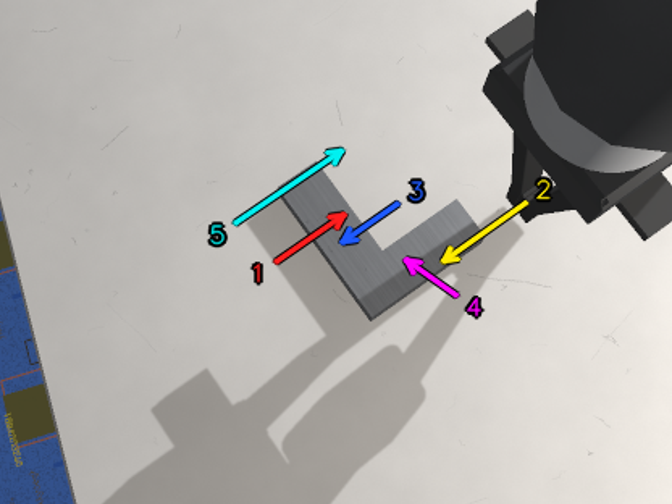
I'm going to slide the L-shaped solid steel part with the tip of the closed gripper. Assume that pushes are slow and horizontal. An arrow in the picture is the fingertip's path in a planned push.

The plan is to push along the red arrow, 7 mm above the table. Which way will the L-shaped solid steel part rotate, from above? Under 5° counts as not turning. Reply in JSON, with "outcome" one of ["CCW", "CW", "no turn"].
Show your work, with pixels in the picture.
The push goes from (276, 261) to (343, 215).
In the picture, it goes mostly right.
The center of mass is at (375, 243).
The push's line passes above the center of mass.
Pushing right, above the center of mass, turns it clockwise.
Answer: {"outcome": "CW"}
